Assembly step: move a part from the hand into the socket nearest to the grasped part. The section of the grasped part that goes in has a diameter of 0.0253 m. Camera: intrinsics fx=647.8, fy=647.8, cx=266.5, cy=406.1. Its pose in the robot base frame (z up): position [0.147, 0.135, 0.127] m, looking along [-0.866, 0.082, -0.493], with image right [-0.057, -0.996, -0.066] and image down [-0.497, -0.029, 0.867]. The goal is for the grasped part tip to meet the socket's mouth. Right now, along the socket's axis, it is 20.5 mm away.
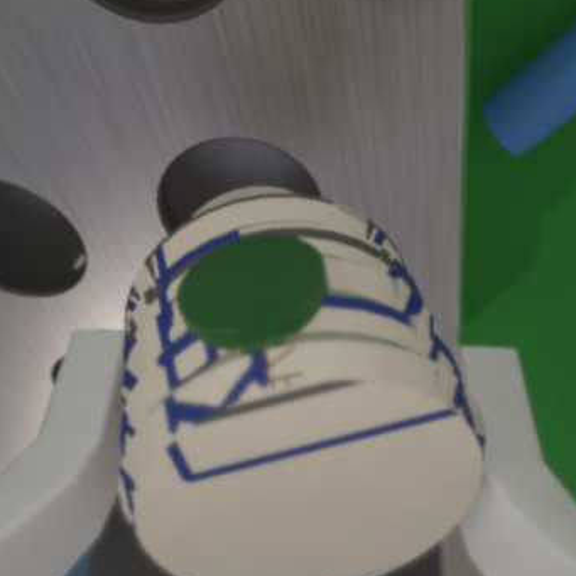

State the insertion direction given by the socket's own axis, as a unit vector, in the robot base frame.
[-0.08, -0.01, -1.00]
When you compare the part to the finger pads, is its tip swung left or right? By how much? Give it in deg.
Left, 11 degrees
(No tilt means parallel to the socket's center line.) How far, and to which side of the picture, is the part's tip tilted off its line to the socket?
11° to the left
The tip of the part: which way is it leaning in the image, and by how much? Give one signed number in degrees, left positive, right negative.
11°
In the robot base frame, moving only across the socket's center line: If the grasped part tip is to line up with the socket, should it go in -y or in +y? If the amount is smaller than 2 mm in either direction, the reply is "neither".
+y
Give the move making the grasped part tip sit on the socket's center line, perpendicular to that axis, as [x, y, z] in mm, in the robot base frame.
[-7.7, 5.3, 0.6]
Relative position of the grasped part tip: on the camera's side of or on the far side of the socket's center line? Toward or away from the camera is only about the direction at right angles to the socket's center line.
Camera's side
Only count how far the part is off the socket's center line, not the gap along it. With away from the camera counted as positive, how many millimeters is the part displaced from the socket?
-8.6 mm
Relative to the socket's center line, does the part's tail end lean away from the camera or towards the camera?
Towards
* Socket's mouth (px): (240, 213)
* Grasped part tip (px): (255, 261)
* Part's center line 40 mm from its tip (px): (300, 459)
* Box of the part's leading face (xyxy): [176, 187, 332, 323]
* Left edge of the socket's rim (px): (161, 200)
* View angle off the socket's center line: 40 degrees
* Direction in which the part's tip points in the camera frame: [-0.13, -0.70, 0.70]
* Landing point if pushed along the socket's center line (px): (267, 177)
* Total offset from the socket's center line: 9.4 mm
